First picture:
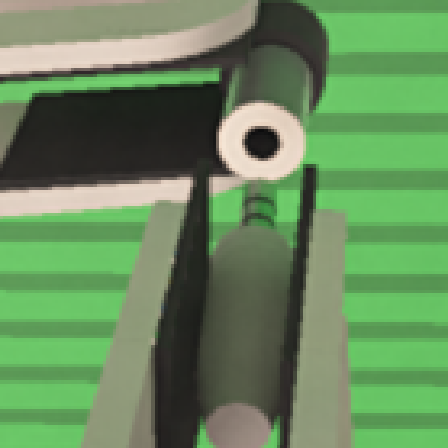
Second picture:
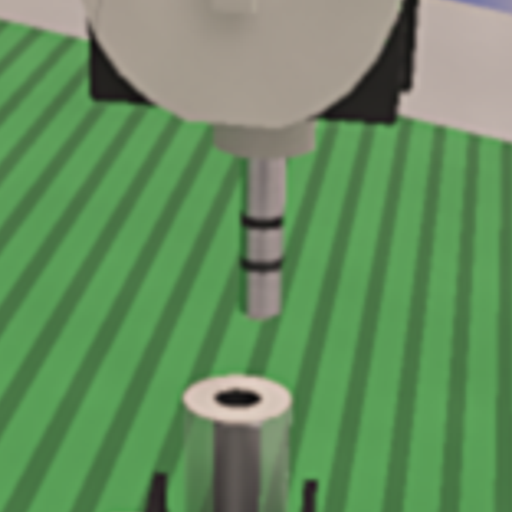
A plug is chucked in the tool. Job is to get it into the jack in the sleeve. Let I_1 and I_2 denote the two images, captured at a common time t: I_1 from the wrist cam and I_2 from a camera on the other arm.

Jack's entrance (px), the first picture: (261, 142)
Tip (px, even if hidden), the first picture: (260, 191)
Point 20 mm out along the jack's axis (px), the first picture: (245, 238)
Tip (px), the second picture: (259, 315)
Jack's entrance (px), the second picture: (237, 398)
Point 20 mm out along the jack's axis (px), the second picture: (240, 164)
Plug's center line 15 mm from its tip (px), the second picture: (264, 131)
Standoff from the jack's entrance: 7 mm
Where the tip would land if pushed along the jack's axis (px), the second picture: (257, 398)
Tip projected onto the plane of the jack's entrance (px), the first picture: (265, 157)

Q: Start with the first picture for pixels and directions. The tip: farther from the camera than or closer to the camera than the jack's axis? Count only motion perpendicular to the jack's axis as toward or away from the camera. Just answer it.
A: Farther

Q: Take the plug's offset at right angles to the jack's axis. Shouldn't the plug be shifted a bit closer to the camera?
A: Yes

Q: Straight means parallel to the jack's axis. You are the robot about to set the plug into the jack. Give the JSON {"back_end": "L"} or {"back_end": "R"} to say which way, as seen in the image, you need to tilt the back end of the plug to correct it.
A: {"back_end": "L"}

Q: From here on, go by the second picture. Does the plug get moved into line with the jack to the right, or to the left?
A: left

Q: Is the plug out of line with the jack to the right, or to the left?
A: right

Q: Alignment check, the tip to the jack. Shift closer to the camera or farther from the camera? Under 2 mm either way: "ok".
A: ok
